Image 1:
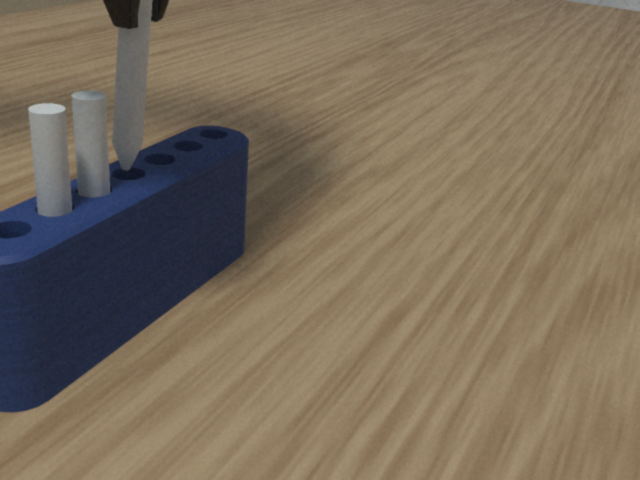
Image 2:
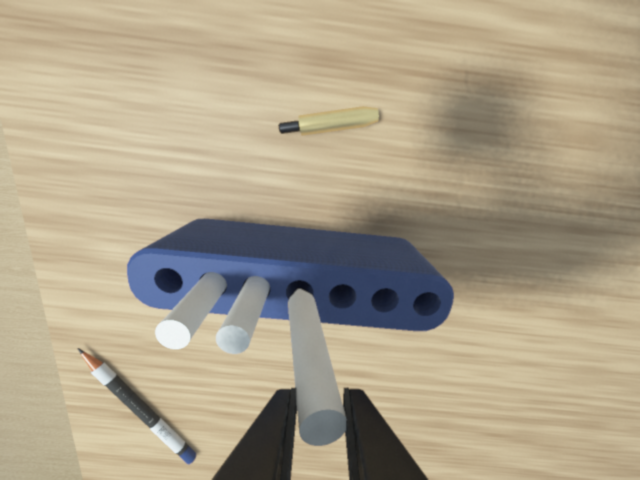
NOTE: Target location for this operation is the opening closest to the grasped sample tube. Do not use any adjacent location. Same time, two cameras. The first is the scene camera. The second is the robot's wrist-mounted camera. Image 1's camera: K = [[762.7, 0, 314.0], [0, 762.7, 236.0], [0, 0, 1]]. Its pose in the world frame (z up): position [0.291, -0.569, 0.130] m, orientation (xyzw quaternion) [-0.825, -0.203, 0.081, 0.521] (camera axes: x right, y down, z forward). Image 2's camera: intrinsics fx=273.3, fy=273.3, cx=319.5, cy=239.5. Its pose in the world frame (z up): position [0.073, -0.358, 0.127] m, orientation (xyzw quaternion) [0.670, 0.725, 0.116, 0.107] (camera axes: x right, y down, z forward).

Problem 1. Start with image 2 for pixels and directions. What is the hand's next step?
Tilt the grasped sample tube's tail end 9° left, pivoting on its leading end. Move the grasped sample tube 1.2 mm to the far side. Then guide it straight in.
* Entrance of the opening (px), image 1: (128, 173)
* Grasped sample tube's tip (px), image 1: (125, 169)
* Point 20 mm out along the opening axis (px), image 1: (127, 120)
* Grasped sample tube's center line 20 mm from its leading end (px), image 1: (129, 113)
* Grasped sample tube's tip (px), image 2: (299, 291)
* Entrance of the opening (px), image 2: (299, 292)
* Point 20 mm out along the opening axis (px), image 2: (295, 320)
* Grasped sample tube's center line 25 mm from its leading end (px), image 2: (305, 328)
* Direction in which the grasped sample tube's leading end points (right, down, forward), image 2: [-0.16, -0.31, 0.94]
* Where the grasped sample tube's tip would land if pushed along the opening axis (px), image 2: (299, 290)
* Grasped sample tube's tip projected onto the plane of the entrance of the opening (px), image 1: (125, 173)
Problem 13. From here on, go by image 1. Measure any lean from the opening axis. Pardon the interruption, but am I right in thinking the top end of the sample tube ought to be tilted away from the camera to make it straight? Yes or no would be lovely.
No
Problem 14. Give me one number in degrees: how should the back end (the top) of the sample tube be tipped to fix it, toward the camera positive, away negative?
+7°
